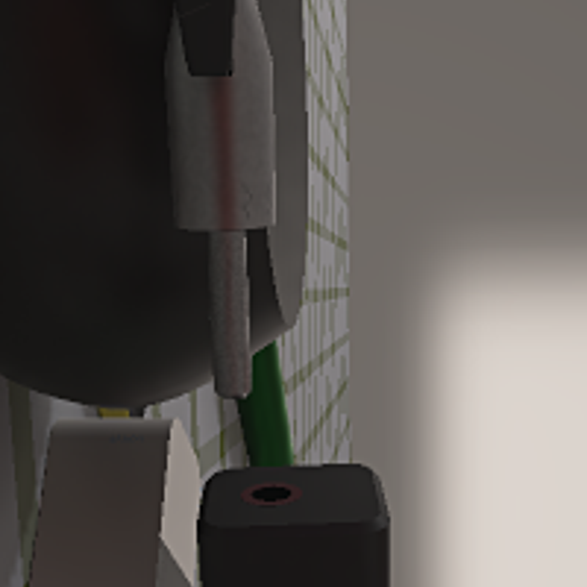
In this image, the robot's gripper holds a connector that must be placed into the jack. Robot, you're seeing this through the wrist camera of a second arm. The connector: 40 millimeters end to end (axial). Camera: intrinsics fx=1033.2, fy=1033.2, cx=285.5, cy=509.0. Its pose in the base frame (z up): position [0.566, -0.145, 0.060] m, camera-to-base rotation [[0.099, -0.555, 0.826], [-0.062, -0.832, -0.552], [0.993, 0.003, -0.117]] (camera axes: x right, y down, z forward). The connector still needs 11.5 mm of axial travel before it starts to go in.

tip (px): [233, 395]
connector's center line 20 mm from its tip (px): [224, 203]
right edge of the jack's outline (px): [291, 493]
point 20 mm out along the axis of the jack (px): [262, 316]
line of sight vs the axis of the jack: 69°
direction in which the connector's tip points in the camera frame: [0.02, 0.92, 0.39]
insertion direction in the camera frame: [0.04, 0.92, 0.38]
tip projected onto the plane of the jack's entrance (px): [239, 495]
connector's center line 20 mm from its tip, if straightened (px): [221, 203]
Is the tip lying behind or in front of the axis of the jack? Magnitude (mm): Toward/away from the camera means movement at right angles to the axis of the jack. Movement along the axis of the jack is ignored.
0 mm
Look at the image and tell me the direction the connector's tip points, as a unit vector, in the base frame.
[-0.19, -0.98, -0.02]
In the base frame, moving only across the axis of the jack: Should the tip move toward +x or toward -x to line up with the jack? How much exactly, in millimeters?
0 mm
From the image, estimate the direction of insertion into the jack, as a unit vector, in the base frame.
[-0.20, -0.98, 0.00]
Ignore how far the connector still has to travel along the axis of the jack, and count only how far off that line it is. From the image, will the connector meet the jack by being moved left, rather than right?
No
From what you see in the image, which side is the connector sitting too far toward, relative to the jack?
The left
